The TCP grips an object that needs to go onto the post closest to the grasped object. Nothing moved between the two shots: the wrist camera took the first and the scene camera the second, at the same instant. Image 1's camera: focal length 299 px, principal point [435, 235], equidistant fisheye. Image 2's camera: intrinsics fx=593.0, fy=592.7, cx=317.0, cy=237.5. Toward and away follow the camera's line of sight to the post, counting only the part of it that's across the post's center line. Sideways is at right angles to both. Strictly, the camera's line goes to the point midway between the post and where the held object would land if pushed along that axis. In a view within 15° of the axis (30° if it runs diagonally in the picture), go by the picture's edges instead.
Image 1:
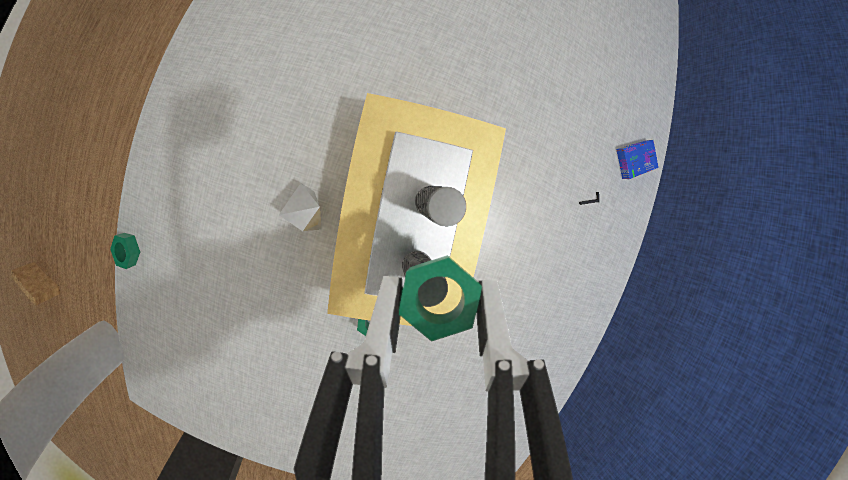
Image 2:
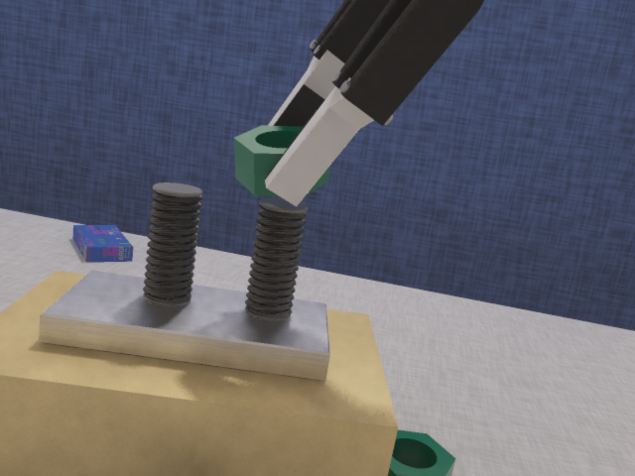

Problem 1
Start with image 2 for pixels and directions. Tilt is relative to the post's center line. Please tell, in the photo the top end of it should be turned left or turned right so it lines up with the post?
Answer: right
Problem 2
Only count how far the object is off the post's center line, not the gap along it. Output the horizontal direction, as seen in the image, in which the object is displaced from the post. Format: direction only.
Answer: left
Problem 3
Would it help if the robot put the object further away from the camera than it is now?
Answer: No
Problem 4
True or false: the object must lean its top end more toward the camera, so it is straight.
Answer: False
